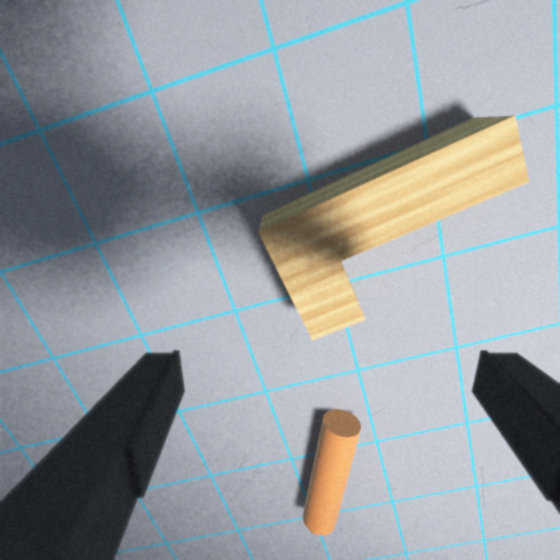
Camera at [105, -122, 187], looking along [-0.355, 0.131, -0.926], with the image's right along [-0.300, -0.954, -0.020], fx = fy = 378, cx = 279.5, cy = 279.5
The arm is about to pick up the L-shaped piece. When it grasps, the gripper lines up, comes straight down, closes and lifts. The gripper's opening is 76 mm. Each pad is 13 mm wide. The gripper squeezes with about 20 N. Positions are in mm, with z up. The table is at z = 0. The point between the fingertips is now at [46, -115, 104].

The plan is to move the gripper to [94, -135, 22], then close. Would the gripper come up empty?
Yes.

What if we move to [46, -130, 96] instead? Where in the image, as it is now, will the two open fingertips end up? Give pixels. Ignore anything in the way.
[240, 339] and [518, 339]

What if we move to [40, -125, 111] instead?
[220, 393] and [532, 394]

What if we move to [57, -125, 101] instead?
[204, 319] and [503, 318]

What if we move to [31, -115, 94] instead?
[210, 390] and [465, 391]

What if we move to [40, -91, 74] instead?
[150, 348] and [367, 348]

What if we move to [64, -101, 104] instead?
[105, 325] and [410, 324]

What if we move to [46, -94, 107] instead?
[106, 394] and [395, 395]

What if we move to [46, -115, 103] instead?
[184, 366] and [472, 366]
